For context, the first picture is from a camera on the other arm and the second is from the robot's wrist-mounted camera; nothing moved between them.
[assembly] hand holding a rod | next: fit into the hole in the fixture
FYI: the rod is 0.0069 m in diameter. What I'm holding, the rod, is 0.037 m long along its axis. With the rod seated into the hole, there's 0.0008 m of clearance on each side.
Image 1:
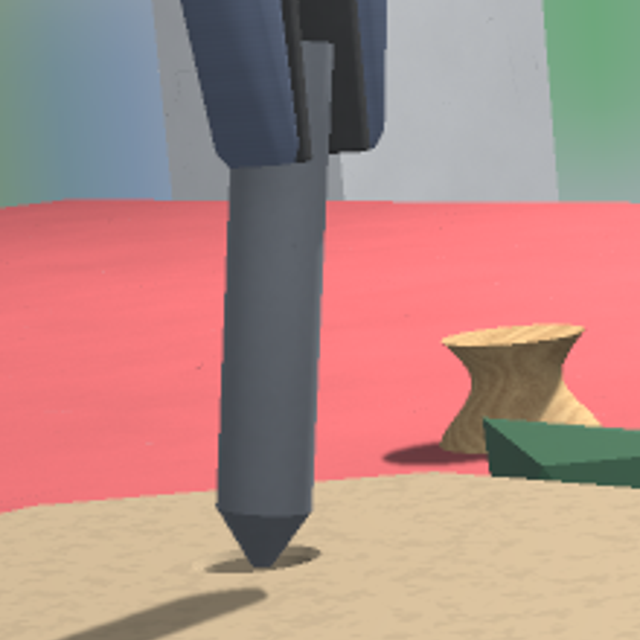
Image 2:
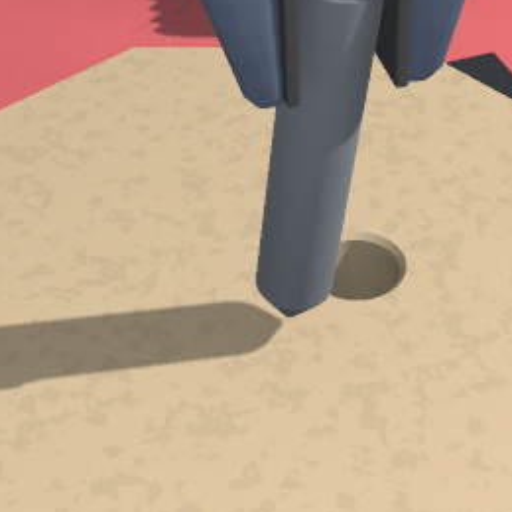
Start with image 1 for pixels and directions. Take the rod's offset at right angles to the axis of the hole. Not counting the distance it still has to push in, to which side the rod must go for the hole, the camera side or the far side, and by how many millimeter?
To the far side, 10 mm.
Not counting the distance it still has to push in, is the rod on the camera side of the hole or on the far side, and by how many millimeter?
On the camera side, 10 mm.
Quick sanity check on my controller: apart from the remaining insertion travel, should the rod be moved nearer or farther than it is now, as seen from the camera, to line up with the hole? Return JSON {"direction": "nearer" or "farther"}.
{"direction": "farther"}
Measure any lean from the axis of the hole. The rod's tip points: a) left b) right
a
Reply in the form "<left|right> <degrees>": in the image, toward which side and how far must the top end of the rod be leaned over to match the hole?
left 8
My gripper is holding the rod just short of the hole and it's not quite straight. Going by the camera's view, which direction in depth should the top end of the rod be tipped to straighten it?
Toward the camera
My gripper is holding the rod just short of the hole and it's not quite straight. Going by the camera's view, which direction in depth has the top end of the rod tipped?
Away from the camera
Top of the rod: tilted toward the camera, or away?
Away
